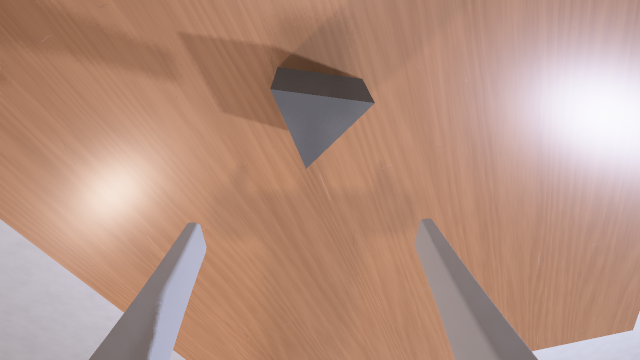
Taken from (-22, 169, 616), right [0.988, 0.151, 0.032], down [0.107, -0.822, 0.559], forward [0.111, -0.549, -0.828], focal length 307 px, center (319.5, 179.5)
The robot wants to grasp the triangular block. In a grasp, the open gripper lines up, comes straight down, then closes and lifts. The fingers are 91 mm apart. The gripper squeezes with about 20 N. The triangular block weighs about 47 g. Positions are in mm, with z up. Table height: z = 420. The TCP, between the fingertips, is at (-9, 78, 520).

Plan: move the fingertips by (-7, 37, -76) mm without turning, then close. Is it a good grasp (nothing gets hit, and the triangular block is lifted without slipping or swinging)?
Yes
